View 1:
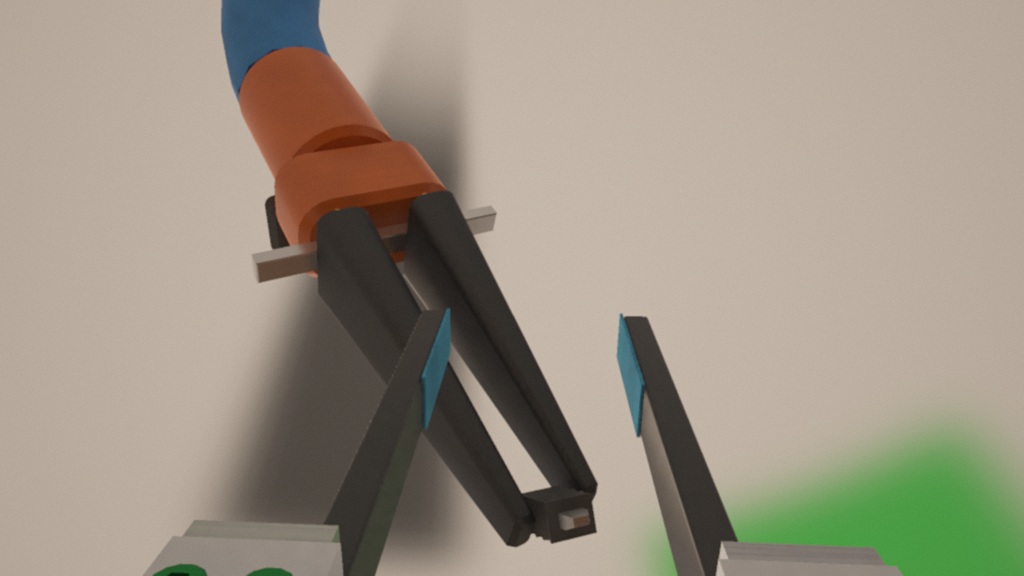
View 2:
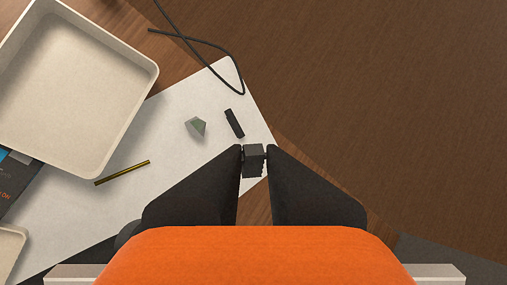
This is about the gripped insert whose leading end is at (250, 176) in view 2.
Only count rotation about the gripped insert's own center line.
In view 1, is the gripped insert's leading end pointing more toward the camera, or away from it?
Toward

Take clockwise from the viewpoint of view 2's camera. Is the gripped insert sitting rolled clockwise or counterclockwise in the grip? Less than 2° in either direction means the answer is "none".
Counterclockwise
